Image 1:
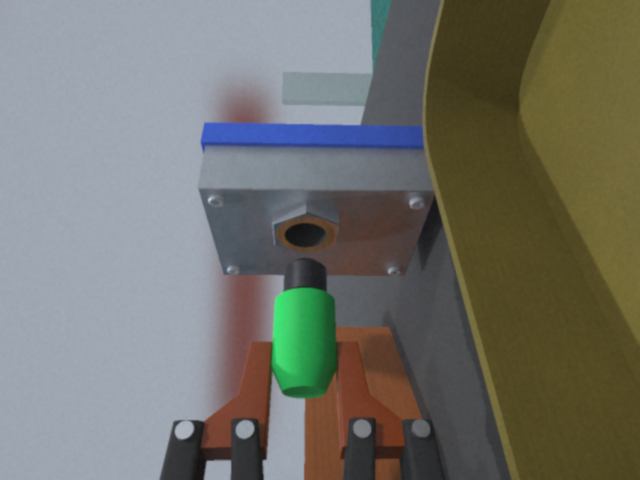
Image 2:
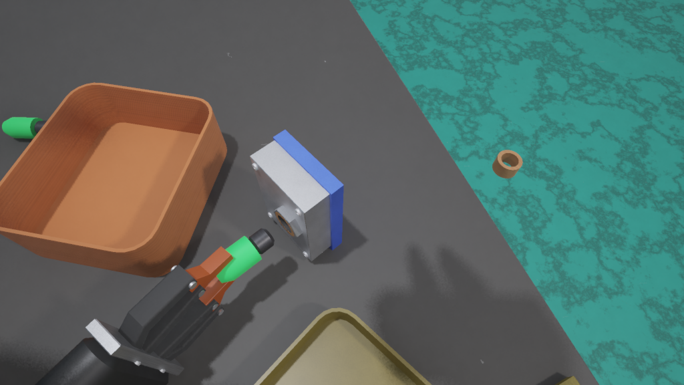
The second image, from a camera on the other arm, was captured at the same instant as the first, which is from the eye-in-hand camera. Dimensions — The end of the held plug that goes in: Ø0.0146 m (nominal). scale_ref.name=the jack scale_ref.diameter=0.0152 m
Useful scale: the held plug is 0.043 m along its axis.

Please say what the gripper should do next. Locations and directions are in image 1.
It's lined up and straight, so guide it straight in.

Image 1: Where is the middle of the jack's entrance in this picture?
(305, 235)

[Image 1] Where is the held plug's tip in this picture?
(305, 265)

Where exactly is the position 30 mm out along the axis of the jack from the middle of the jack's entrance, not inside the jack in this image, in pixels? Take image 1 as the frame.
(304, 311)

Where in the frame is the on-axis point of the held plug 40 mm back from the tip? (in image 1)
(304, 382)

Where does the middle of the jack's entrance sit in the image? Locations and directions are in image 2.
(284, 224)

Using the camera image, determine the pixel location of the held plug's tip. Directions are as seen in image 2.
(269, 234)

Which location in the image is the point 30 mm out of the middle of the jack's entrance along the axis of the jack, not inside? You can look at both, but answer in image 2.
(248, 251)

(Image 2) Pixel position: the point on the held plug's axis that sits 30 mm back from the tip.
(232, 262)

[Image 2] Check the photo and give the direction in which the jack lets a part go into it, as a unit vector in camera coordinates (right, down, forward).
[0.74, -0.57, 0.36]

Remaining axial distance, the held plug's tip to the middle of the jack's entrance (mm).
13 mm

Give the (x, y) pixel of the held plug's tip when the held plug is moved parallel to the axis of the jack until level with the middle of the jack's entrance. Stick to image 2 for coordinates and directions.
(284, 223)

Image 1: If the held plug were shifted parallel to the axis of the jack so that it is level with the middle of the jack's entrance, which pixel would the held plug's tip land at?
(305, 235)

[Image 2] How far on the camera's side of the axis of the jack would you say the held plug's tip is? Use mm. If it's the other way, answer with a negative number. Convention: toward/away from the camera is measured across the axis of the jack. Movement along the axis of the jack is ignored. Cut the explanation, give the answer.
0
